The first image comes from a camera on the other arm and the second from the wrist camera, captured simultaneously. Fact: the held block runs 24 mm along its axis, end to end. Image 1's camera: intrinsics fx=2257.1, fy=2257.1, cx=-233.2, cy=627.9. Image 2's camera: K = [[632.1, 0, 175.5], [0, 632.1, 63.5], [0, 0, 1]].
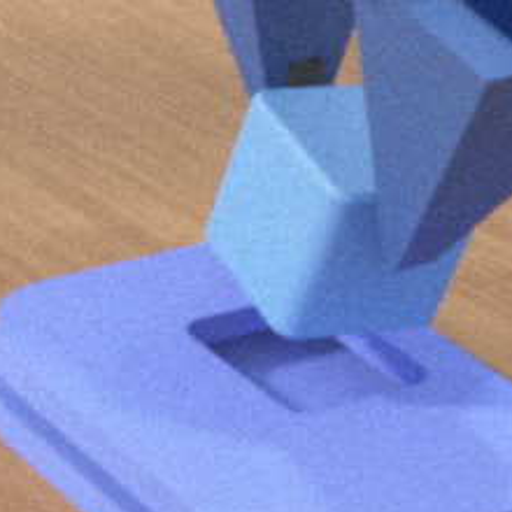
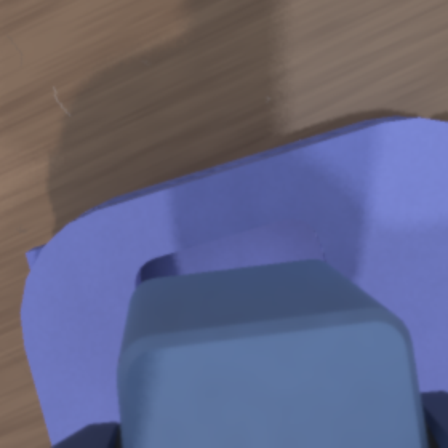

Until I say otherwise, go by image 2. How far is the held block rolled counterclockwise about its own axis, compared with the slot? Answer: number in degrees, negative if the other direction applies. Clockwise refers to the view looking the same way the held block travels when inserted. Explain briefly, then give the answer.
Across its leading end, its midline runs from (145, 389) to (342, 364)
Matched to the slot, that would run from (149, 408) to (338, 345)
So it's rolled about 11° clockwise
Answer: -11

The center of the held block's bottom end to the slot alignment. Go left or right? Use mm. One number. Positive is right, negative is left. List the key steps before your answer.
Leading end at (244, 376), slot at (247, 333)
Gap along the axis ≈ 11.5 mm
Pushed straight in, it lands at (244, 342)
Its miss has a component of 3.8 px left
Scale that way ≈ 7.12 px/mm
Offset = 3.8 / 7.12 = 0.5 mm
Answer: +0.5

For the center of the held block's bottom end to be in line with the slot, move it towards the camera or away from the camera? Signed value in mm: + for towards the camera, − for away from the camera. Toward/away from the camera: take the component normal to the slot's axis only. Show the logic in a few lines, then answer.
Image 2: leading end at (244, 376), slot at (247, 333)
Image 1: leading end at (315, 280), slot at (306, 350)
Let g be the gap along the axis, d the offset away from image 2's camera, and s the offset to the right in image 2
s ≈ -0.5 mm
In image 2 it looks 4.9 mm out along the axis: 0.33 g + 0.94 d + 0.01 s = 4.9
In image 1 it looks 9.9 mm out along the axis: 0.87 g - 0.26 d - 0.41 s = 9.9
Solving: g = 11.5 mm, d = 1.2 mm
Answer: +1.2

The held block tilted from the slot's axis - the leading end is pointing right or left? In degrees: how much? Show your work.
Leading end at (244, 376)
10 mm back along its center line: (256, 412)
If it were straight, that would be at (245, 416)
The difference has a component of 11.6 px right
At about 9.37 px/mm, that's 11.6 / 9.37 = 1.2 mm
Its rear end leans asin(1.2 / 10) = 7° that way, so its leading end points left
Answer: 7° left

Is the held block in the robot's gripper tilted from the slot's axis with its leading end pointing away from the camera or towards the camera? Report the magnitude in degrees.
3° away

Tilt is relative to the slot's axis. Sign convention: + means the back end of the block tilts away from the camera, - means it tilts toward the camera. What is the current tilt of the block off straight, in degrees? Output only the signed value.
-3

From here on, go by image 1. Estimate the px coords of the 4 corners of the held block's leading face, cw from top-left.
(203, 235), (347, 225), (431, 327), (282, 340)

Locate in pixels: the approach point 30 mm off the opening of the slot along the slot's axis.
(356, 164)

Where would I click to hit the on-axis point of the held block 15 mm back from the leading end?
(351, 193)

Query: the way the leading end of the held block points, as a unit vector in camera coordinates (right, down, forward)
[-0.16, 0.70, 0.70]

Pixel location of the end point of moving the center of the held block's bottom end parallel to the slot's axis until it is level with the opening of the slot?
(297, 349)

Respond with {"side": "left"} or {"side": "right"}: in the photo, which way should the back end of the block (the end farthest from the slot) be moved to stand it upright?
{"side": "left"}

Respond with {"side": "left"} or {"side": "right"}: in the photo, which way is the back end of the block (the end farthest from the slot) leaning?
{"side": "right"}
